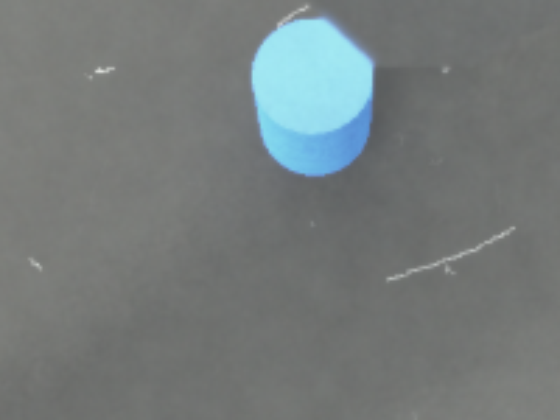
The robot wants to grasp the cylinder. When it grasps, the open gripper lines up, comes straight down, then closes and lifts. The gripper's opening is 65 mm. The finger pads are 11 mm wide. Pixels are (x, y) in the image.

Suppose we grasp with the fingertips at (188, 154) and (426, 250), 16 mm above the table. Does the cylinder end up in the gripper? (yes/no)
no
